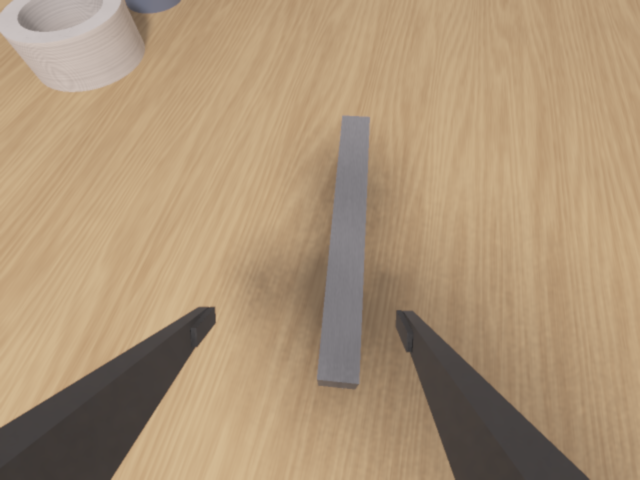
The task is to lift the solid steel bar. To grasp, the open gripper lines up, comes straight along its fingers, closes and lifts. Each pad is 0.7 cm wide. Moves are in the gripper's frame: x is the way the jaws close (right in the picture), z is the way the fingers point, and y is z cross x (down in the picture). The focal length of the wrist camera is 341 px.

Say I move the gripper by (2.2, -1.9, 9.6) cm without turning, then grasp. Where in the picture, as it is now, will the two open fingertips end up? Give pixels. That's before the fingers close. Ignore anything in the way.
(294, 231) and (403, 232)

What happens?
It's held firmly, and lifts cleanly.
